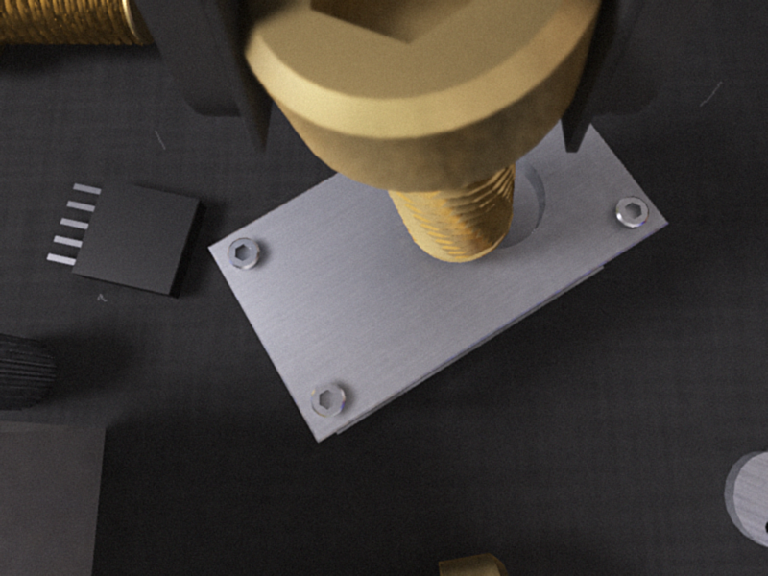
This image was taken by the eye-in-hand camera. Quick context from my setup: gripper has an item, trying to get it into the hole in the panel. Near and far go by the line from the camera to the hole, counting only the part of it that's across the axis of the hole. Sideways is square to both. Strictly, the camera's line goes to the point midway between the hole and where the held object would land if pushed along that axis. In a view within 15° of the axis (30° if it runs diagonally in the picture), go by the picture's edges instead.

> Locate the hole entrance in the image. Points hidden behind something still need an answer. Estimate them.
(490, 196)
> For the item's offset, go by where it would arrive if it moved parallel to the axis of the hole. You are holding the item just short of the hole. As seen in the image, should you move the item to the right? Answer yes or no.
Yes
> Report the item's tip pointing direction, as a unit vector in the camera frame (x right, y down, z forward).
[0.20, 0.21, 0.96]
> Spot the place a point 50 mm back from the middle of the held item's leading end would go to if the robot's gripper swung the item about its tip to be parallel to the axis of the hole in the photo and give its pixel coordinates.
(516, 33)
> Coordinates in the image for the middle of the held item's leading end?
(458, 213)
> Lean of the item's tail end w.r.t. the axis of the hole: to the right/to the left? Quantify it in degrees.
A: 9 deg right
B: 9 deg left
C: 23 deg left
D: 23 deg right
B
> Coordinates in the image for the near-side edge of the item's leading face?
(442, 257)
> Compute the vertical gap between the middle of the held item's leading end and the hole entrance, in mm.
4.4 mm
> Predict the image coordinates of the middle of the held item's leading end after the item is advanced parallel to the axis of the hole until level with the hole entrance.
(456, 221)
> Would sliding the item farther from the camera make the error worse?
No
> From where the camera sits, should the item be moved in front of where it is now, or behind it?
behind
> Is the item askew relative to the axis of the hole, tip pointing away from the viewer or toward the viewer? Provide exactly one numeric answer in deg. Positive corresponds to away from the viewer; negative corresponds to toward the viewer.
4
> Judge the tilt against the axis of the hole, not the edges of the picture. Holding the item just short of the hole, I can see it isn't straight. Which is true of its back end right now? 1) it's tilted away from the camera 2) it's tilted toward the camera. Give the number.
2
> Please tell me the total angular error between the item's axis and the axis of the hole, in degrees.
10 deg
